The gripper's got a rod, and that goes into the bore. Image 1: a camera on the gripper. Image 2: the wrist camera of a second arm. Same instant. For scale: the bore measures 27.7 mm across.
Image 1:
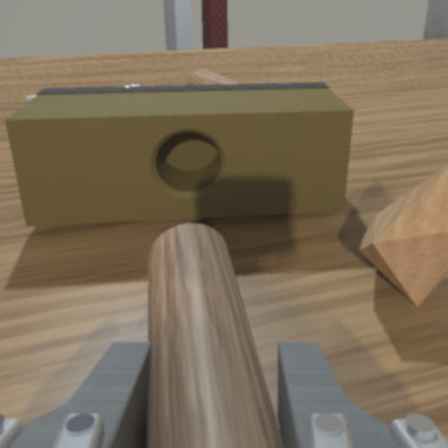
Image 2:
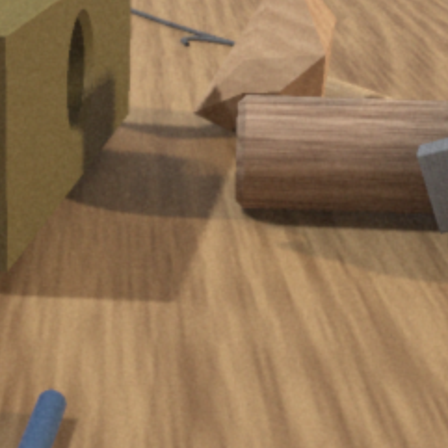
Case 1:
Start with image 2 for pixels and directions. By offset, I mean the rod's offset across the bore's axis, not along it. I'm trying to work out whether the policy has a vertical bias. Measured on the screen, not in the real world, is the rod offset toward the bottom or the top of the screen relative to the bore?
Bottom
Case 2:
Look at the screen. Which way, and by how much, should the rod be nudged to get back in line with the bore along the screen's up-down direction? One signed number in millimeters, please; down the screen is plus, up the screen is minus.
-16 mm
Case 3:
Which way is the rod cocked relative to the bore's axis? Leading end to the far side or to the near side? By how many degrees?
5° to the near side
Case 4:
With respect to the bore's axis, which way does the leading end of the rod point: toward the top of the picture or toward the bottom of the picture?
down
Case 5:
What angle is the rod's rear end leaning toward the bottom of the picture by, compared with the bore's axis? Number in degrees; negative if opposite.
-2
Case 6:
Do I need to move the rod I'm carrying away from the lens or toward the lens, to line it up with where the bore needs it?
I need to move it toward the lens.
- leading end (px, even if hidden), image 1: (188, 254)
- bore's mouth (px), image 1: (188, 164)
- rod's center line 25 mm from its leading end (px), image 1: (195, 306)
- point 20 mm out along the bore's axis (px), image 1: (187, 186)
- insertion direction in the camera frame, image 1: [-0.09, -0.35, 0.93]
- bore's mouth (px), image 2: (80, 74)
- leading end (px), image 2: (236, 151)
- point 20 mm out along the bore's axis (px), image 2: (162, 79)
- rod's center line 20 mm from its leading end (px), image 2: (319, 153)
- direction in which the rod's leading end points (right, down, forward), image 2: [-1.00, -0.03, 0.07]
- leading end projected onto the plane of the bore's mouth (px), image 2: (80, 141)
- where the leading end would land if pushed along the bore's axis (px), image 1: (189, 199)
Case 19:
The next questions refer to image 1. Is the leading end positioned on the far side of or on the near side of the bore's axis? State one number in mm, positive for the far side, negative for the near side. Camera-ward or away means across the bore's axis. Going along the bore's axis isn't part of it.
17
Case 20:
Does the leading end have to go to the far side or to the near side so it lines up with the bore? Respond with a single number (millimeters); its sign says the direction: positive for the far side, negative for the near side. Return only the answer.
-17
